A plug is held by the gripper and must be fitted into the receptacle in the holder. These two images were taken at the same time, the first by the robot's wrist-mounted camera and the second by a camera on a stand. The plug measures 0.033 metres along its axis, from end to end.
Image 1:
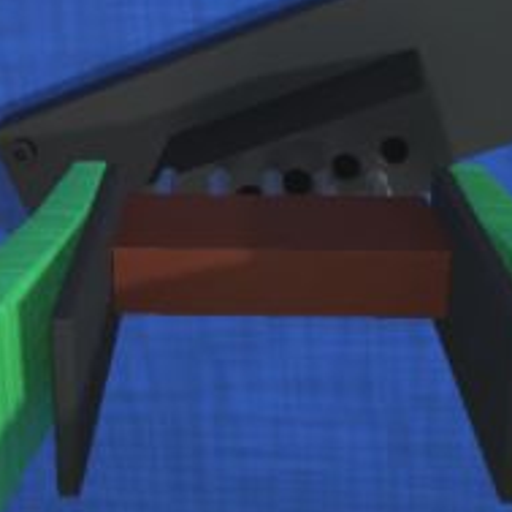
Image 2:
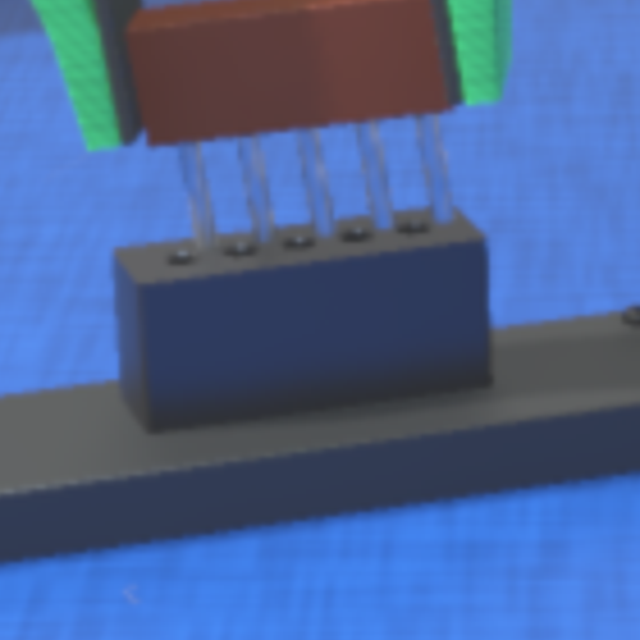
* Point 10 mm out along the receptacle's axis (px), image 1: (293, 214)
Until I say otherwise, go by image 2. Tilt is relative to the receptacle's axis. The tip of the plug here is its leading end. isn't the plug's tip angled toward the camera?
no
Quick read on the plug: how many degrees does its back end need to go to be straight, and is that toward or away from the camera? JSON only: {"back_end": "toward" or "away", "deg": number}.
{"back_end": "away", "deg": 2}
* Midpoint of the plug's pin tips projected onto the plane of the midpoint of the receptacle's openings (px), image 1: (272, 172)
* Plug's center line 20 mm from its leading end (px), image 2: (299, 91)
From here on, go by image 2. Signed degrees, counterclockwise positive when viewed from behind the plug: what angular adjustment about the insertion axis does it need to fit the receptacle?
+24
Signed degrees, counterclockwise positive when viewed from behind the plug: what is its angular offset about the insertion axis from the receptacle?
-24
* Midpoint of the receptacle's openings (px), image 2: (298, 243)
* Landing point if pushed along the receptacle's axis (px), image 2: (325, 247)
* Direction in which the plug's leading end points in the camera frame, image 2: [0.20, 0.93, 0.30]
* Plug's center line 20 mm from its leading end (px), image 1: (276, 237)
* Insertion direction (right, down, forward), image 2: [0.07, 0.96, 0.29]
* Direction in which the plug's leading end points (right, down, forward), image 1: [0.02, -0.27, 0.96]
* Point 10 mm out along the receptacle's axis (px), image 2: (294, 171)
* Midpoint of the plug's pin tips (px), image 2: (324, 231)
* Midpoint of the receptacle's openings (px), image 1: (297, 184)
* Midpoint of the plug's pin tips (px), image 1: (271, 178)
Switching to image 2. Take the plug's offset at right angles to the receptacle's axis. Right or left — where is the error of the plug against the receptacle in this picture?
Right
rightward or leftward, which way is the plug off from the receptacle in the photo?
rightward
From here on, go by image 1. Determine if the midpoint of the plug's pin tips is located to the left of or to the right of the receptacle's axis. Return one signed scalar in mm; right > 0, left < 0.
-4.1
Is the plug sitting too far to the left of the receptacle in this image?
Yes
